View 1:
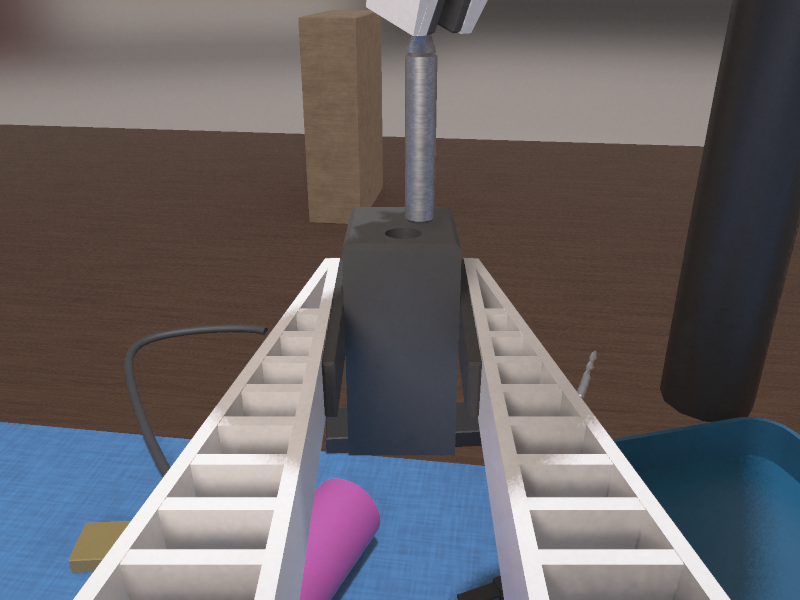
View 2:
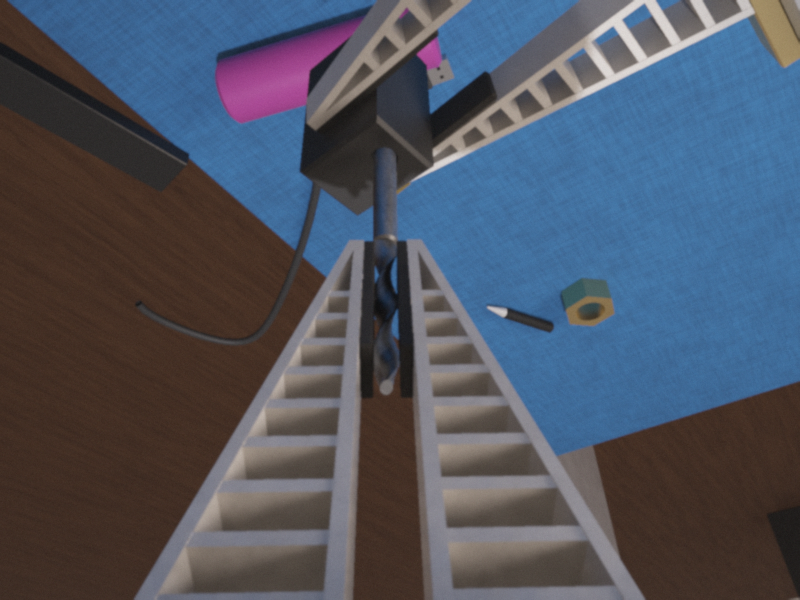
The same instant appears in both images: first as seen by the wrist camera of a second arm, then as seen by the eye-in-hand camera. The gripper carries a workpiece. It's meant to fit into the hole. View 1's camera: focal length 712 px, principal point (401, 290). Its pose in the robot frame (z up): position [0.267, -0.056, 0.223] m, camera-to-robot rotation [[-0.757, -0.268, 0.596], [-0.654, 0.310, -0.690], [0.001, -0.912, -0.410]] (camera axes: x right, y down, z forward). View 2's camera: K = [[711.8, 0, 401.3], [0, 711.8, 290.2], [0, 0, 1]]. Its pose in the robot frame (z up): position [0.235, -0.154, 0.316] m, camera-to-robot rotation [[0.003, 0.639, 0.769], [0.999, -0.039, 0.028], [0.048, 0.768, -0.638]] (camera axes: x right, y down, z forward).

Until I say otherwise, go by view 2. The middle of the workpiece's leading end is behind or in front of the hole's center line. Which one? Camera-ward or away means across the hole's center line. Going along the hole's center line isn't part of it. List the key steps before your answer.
View 2: leading end at (384, 154), hole at (384, 158)
View 1: leading end at (419, 220), hole at (403, 233)
Let g be the gap along the axis, d the offset away from view 2's camera, and s the offset to the right in view 2
s ≈ 0.1 mm
In view 2 it looks -0.8 mm out along the axis: 0.66 g + 0.75 d = -0.8
In view 1 it looks 2.4 mm out along the axis: 0.95 g + 0.2 d - 0.22 s = 2.4
Solving: g = 3.4 mm, d = -4.1 mm
=> In front
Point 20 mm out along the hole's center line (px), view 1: (403, 124)
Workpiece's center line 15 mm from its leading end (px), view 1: (420, 136)
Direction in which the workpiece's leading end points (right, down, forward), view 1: [0.00, 0.93, 0.38]
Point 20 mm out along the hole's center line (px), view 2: (384, 216)
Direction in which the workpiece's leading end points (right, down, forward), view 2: [-0.02, -0.78, 0.62]
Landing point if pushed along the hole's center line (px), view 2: (384, 145)
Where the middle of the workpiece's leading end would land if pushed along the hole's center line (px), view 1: (419, 237)
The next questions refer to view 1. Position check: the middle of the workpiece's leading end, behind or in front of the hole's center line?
In front
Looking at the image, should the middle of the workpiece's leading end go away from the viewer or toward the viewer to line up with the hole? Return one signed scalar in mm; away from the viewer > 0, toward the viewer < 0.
2.7
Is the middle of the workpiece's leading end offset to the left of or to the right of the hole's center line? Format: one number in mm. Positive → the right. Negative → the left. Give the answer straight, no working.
3.0
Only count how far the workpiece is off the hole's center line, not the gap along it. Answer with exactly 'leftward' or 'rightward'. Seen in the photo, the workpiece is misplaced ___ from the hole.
rightward
